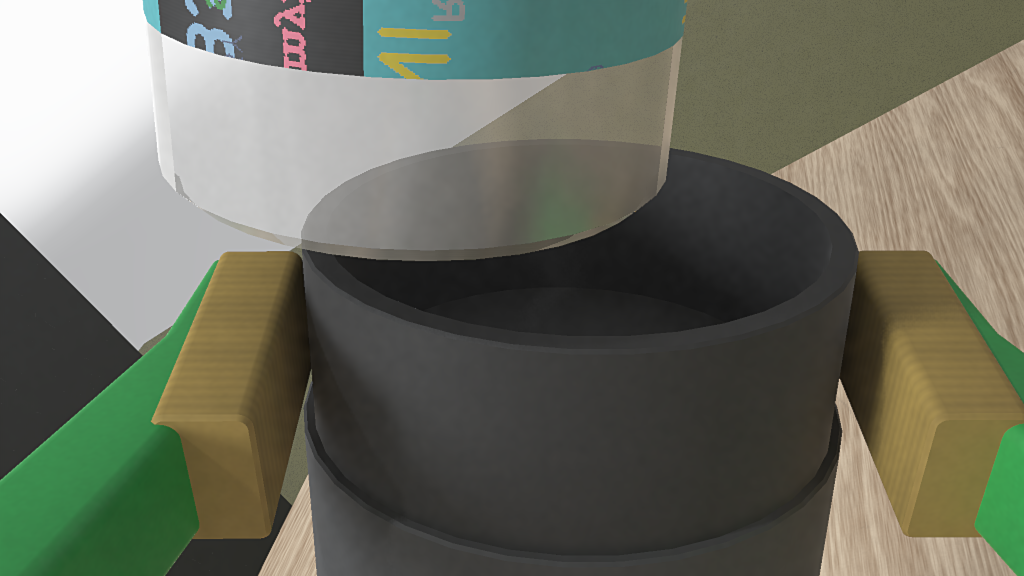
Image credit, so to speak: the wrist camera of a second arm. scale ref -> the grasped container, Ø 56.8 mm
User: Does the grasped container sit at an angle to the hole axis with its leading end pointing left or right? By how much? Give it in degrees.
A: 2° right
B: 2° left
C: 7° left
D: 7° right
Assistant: B

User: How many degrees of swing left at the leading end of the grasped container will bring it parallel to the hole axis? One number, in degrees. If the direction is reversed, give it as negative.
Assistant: -2

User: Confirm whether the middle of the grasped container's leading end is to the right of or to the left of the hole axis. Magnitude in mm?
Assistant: Left, 19.4 mm

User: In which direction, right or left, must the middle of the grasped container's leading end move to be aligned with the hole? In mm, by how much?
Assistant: Right, 19.4 mm

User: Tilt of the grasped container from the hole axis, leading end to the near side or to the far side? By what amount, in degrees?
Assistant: Far side, 1°

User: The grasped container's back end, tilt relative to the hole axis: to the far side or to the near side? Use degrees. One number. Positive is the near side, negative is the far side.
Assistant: 1

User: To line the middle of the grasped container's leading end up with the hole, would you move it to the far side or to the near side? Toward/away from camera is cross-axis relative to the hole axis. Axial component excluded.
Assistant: Far side

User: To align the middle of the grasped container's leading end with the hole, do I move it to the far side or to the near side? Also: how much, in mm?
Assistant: Far side, 12.4 mm
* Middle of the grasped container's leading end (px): (418, 165)
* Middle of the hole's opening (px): (576, 220)
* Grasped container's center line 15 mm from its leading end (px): (419, 34)
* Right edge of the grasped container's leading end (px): (645, 175)
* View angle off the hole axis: 68°
